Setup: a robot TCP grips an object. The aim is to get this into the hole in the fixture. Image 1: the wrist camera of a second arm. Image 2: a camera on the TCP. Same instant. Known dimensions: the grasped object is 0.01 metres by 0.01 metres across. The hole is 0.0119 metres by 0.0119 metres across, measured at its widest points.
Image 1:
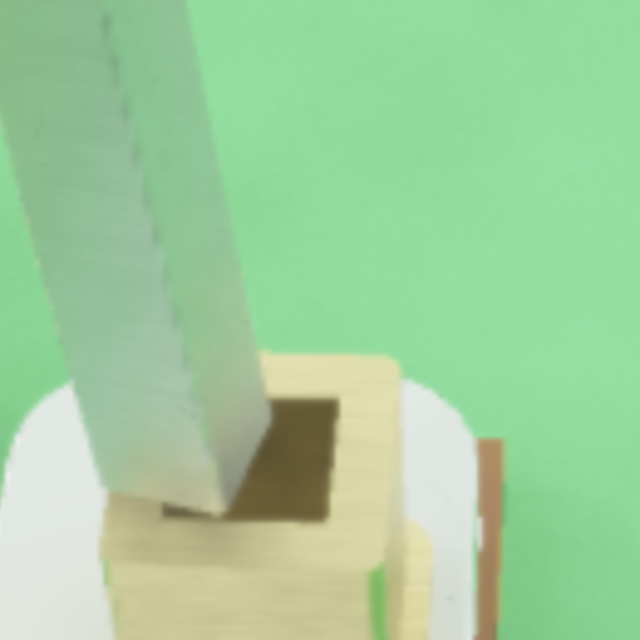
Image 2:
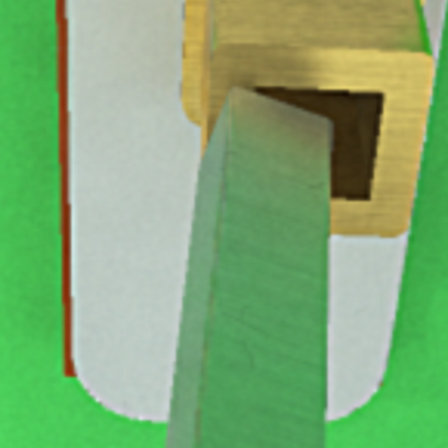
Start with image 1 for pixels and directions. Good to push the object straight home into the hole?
Not yet. Swing the object's rear end 4° to the right, pivoting on its tip. Turn it 16° anticlockwise, as seen from its rear end. Shift the object 5 mm to the right and 1 mm nearer to the camera. Then push it straight in.
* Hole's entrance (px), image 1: (252, 457)
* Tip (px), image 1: (186, 449)
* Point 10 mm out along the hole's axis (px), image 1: (242, 363)
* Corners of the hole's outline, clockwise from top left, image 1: (180, 392), (340, 397), (327, 524), (161, 518)
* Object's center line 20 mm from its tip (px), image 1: (138, 256)
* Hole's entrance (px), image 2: (314, 145)
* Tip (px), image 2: (264, 146)
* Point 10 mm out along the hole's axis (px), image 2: (321, 207)
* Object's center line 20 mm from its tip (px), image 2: (255, 277)
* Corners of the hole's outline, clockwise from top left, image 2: (255, 85), (385, 92), (370, 201), (247, 195)
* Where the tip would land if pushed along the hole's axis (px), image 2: (264, 143)
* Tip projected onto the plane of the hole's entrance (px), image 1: (187, 455)
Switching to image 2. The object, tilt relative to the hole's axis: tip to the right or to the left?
Right
